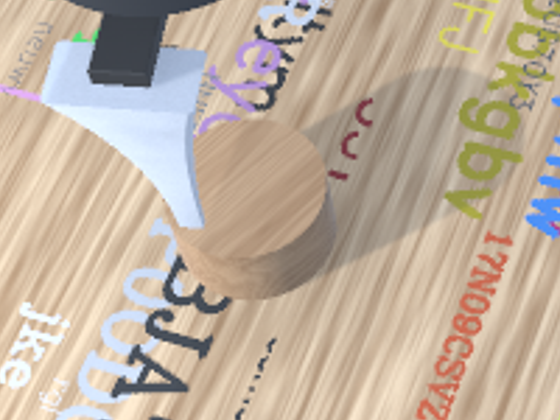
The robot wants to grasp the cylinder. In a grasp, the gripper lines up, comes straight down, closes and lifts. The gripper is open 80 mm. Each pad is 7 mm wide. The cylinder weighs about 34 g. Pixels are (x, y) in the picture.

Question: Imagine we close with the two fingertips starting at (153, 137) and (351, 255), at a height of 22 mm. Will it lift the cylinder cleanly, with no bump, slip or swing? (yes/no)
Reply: yes
